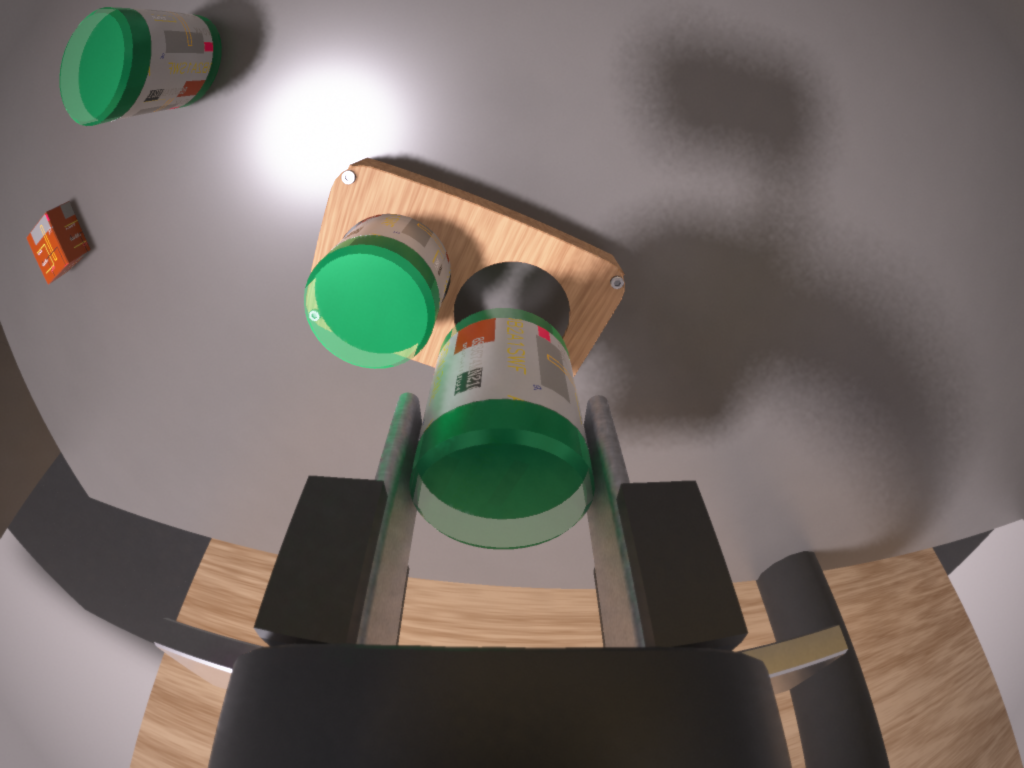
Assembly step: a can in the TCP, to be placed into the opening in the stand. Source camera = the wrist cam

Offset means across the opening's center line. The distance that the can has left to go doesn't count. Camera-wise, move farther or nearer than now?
Nearer
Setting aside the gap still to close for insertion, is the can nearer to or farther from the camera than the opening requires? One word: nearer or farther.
farther
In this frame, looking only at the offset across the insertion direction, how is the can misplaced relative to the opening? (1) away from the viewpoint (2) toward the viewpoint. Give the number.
1
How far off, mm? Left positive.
2.8 mm
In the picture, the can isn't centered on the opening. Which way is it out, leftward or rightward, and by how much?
Leftward, 2.8 mm
